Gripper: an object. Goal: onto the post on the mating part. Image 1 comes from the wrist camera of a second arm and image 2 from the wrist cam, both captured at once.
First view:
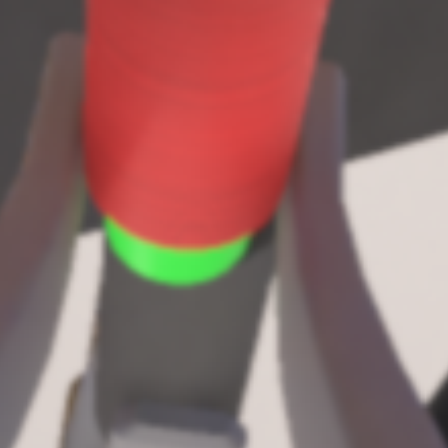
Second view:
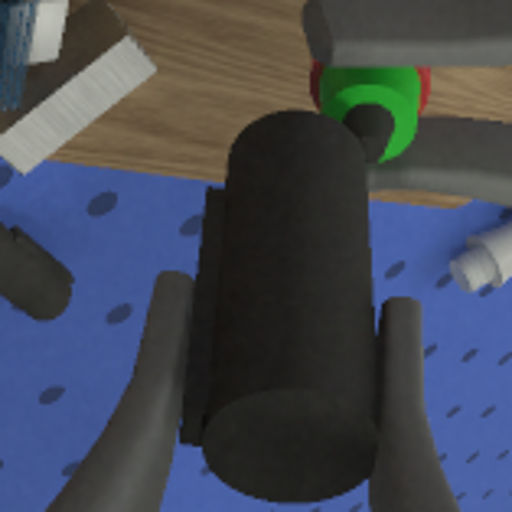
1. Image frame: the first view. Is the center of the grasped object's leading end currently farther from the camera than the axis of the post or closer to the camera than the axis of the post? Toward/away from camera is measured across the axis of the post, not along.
farther
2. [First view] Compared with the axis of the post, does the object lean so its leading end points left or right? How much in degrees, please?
0°
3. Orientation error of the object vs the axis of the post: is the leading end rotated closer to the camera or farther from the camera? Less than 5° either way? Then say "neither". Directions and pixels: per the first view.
neither
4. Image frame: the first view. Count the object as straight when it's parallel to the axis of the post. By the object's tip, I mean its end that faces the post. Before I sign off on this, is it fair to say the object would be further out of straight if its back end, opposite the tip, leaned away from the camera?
No
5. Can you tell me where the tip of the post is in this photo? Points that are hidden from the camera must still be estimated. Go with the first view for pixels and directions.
(174, 253)
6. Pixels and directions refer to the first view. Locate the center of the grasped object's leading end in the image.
(198, 190)
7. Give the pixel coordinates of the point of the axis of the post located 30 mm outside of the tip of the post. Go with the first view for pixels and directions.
(157, 385)
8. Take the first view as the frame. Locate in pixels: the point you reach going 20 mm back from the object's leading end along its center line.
(183, 293)
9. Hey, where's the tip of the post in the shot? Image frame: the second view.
(368, 150)
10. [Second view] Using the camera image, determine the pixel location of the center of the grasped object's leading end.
(296, 165)
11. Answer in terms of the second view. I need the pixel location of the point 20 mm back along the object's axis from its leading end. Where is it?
(294, 267)
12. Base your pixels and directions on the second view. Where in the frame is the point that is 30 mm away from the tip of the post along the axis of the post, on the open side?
(364, 305)
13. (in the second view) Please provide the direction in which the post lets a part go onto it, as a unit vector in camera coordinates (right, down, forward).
[0.00, -0.53, 0.85]
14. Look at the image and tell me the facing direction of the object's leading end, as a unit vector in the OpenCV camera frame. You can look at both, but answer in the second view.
[-0.05, -0.53, 0.85]
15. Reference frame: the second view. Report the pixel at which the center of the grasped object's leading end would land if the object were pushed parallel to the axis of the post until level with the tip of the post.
(298, 152)
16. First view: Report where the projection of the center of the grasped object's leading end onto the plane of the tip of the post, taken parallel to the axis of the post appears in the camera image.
(201, 174)
